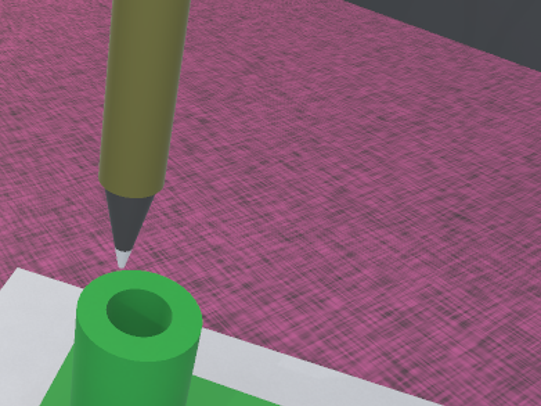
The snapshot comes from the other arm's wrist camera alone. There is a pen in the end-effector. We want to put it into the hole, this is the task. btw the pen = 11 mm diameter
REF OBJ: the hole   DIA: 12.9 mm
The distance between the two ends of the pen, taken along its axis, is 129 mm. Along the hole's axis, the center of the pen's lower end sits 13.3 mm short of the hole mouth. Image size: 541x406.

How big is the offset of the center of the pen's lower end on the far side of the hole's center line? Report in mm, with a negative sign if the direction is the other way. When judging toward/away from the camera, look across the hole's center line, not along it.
-3.1
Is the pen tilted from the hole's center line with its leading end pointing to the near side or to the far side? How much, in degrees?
0.4° to the far side
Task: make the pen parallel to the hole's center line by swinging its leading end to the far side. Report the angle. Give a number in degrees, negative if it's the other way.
-0.4
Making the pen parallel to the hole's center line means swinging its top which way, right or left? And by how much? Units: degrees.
0.1° left
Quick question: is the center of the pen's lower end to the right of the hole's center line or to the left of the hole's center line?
Left
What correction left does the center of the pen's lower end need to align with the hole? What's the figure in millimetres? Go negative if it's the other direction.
-4.3
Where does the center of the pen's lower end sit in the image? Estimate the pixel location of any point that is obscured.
(121, 266)
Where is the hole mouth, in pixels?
(139, 311)
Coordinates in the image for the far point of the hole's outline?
(141, 289)
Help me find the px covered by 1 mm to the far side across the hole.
3.7
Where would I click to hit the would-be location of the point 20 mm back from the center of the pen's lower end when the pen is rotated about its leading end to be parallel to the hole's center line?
(131, 172)
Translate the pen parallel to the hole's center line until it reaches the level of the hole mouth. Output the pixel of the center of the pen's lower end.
(115, 319)
